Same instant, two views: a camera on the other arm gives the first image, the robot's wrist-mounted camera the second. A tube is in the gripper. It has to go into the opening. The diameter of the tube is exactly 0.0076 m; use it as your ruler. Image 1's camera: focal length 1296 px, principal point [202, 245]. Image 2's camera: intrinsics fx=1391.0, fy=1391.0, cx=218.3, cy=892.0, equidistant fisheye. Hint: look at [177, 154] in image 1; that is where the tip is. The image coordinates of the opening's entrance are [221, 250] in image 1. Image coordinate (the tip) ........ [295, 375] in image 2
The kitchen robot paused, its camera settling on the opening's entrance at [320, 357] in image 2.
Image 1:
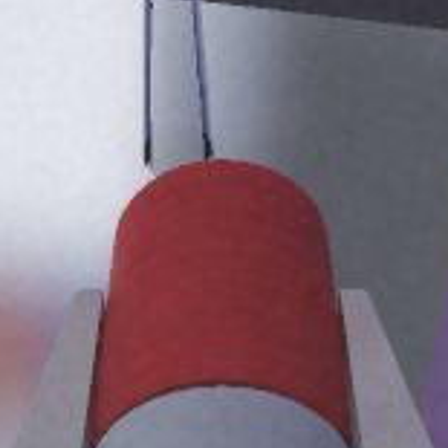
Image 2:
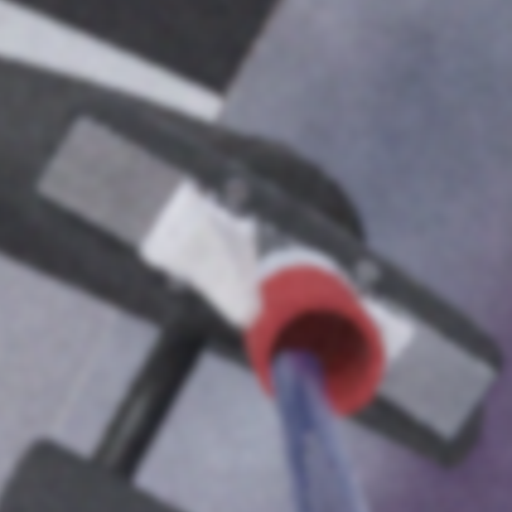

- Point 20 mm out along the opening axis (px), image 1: [220, 144]
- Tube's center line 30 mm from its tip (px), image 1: [172, 29]
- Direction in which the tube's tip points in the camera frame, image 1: [0.04, 0.58, -0.81]
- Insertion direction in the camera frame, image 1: [-0.01, 0.59, -0.81]
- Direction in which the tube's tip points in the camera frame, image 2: [0.00, -0.55, 0.84]
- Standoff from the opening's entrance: 14 mm
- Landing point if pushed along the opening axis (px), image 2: [287, 355]
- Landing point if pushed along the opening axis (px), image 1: [174, 230]

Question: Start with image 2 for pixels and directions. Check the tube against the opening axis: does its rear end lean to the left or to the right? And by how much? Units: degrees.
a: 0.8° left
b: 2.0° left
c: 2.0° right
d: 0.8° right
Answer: b

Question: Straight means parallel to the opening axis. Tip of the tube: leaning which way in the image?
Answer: Right

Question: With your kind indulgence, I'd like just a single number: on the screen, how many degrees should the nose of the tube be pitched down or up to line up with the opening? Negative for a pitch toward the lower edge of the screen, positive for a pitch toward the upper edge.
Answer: +1.8°

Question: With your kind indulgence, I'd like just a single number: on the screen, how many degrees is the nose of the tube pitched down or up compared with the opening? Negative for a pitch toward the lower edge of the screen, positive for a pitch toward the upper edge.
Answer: -1.8°

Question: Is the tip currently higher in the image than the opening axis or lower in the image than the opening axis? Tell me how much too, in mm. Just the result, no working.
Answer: 0 mm
